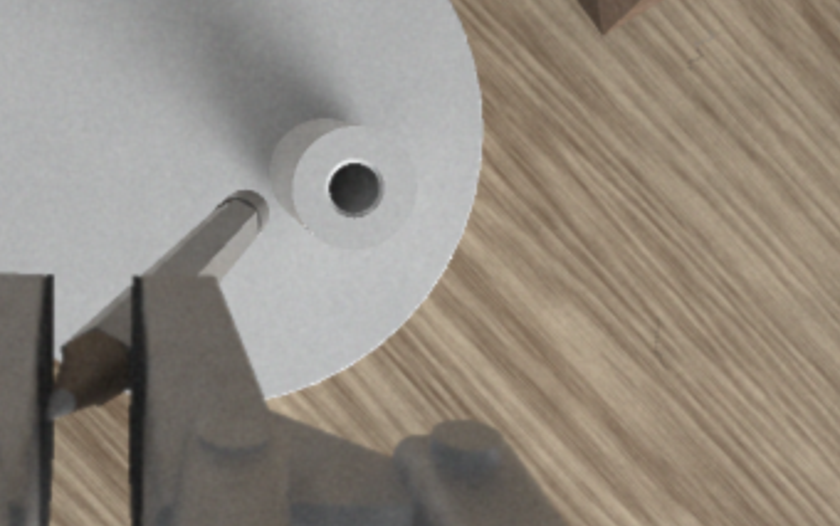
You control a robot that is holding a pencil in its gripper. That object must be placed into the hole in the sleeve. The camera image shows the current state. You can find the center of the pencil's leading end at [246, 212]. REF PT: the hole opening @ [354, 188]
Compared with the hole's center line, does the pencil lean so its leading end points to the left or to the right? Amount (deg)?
11.7° right
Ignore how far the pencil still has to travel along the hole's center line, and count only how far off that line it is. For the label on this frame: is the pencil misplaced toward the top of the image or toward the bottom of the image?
Bottom
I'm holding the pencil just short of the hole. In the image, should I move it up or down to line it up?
up
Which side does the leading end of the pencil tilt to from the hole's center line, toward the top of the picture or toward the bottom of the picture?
Up
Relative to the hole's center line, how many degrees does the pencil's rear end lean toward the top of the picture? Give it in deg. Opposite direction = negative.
-2.7
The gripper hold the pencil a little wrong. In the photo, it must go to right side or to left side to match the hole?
Right side
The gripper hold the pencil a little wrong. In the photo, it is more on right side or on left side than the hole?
Left side
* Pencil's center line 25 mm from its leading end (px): [222, 237]
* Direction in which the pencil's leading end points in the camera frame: [0.23, -0.19, 0.96]
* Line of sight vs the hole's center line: 9.3°
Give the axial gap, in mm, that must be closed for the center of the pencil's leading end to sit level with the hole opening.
Unclear from nearly end-on: about 0 to 18 mm. A look from the side would help.
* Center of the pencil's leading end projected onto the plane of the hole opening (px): [241, 207]
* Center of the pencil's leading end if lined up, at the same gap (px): [363, 193]
